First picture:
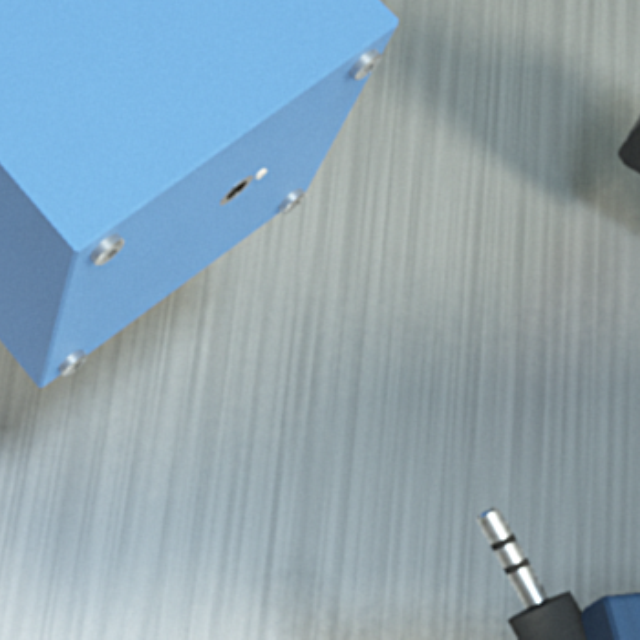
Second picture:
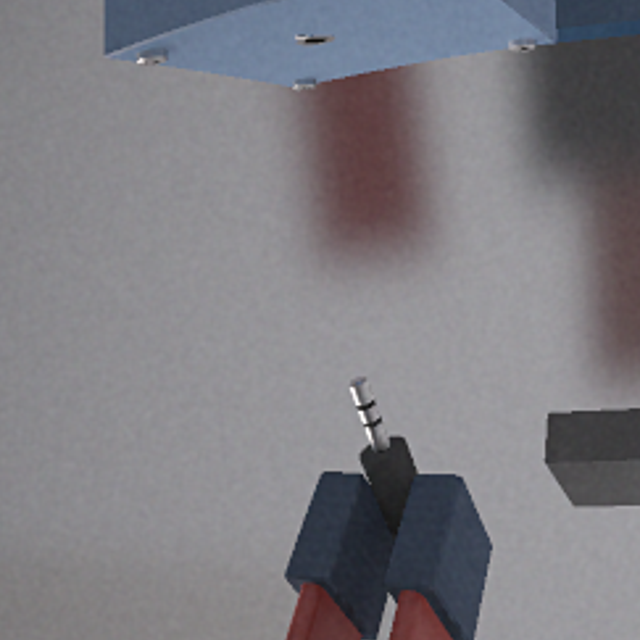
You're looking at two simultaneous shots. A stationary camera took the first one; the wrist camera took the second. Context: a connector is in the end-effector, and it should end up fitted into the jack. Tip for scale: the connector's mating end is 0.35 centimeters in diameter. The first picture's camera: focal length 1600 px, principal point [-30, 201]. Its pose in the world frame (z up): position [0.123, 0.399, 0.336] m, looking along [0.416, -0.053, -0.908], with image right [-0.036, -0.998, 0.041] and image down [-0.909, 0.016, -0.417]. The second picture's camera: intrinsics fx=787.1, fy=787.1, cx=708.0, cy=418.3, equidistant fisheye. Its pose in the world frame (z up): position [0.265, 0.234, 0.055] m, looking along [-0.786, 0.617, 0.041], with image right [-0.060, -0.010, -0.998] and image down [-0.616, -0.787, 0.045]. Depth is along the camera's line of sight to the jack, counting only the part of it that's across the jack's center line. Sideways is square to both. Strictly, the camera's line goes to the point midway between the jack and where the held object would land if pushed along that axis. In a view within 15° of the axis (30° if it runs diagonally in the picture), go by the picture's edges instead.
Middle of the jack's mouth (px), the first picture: [236, 190]
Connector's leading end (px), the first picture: [485, 511]
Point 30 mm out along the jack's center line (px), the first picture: [373, 341]
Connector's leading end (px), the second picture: [357, 379]
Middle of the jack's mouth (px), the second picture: [315, 40]
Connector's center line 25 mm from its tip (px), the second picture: [402, 499]
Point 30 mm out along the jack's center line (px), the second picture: [326, 220]
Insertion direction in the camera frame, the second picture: [-0.05, -0.96, -0.28]
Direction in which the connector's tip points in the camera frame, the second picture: [-0.15, -0.87, -0.48]
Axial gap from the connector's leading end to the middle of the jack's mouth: 58 mm
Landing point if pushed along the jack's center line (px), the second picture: [325, 45]
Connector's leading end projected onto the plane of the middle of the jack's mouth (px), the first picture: [212, 206]

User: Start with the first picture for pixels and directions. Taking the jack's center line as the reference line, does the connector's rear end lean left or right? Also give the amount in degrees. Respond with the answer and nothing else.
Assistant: Left, 13.4°

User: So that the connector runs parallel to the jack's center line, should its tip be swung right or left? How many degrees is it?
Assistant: Left, 13.4°

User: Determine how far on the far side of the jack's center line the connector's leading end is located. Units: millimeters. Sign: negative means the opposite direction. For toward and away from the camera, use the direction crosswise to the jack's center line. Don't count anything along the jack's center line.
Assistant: -3

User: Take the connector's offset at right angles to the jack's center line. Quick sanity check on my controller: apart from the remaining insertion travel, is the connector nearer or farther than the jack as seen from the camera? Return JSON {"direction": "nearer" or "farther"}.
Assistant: {"direction": "nearer"}
